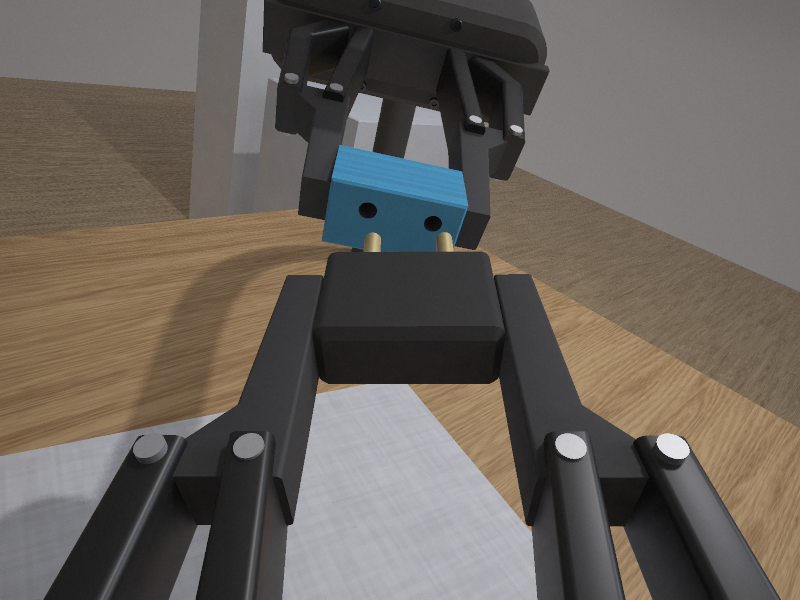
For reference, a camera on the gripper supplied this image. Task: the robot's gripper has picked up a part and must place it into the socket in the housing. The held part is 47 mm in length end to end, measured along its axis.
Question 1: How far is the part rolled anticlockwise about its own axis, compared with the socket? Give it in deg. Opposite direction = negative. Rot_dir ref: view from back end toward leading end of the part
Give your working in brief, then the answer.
Across its leading end, its midline runs from (365, 238) to (451, 238)
Matched to the socket, that would run from (365, 229) to (449, 246)
So it's rolled about 13° anticlockwise
Answer: 13
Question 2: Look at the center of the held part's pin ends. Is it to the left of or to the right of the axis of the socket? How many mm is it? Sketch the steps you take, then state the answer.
Leading end at (408, 238), socket at (400, 217)
Gap along the axis ≈ 11.2 mm
Pushed straight in, it lands at (408, 217)
Its miss has a component of 7.7 px to the right
Scale that way ≈ 3.51 px/mm
Offset = 7.7 / 3.51 = 2.2 mm
Answer: Right, 2.2 mm
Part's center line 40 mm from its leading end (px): (408, 340)
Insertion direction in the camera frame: [0.01, -0.63, 0.78]
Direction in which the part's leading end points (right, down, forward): [0.01, -0.63, 0.78]
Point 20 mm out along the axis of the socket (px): (399, 256)
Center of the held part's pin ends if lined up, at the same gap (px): (400, 238)
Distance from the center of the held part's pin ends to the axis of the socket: 2.2 mm
